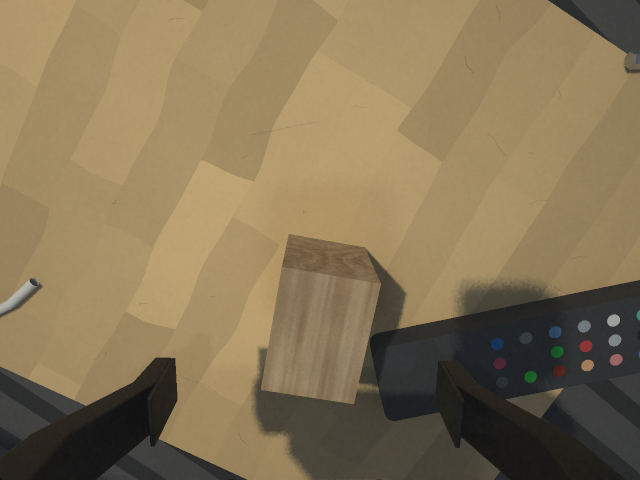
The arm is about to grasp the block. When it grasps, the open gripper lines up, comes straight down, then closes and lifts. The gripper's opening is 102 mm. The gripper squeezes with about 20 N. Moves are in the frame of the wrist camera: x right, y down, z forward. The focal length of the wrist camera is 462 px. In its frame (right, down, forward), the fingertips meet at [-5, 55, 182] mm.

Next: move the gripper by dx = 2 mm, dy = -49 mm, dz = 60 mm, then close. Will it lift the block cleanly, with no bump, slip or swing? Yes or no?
Yes
